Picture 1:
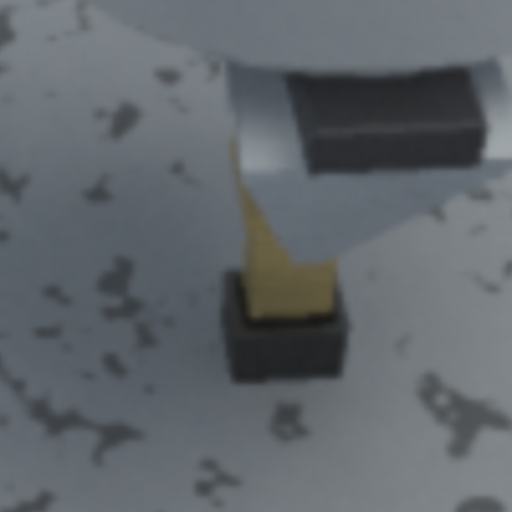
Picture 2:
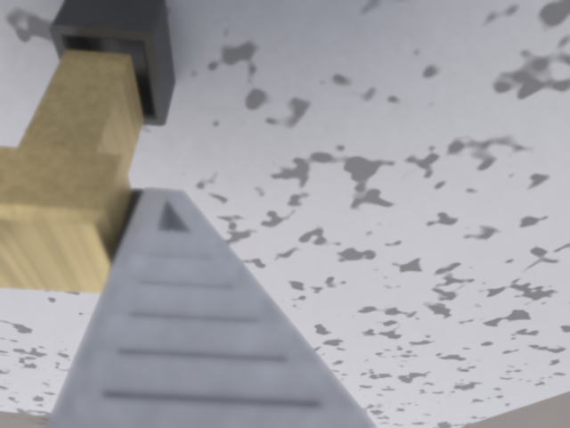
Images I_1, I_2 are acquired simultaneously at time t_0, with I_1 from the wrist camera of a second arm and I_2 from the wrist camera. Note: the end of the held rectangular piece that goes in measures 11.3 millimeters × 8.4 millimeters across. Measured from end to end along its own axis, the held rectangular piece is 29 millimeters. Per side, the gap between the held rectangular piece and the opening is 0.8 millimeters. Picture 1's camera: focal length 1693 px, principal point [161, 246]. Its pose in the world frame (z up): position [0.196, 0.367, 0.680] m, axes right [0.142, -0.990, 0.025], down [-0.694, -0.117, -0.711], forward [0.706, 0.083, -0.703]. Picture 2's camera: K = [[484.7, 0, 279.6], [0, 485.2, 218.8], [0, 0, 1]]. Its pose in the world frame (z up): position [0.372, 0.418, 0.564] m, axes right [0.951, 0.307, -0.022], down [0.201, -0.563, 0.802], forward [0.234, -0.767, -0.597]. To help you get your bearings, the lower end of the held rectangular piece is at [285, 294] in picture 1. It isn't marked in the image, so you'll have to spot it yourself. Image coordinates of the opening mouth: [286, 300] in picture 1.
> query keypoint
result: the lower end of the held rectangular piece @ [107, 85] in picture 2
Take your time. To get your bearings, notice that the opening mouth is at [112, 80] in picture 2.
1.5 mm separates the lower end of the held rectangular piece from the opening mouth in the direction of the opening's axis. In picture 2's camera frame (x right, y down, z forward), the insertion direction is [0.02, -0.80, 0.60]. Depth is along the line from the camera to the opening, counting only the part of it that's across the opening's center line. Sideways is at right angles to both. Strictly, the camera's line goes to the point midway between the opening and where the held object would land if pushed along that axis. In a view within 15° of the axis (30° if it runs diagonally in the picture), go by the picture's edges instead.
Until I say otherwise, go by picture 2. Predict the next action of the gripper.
It's lined up and straight, so slide it straight in.
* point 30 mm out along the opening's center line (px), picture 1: [303, 139]
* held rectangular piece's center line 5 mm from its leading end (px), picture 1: [288, 269]
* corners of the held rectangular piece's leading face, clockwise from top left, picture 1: [245, 277], [318, 273], [327, 312], [252, 316]
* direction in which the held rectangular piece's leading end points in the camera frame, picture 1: [-0.02, 0.71, 0.71]
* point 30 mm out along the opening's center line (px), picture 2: [47, 260]
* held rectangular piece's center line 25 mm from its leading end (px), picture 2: [53, 231]
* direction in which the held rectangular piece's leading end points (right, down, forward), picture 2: [0.02, -0.80, 0.60]
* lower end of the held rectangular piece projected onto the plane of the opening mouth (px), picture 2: [110, 79]
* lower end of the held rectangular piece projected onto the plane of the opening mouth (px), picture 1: [284, 301]
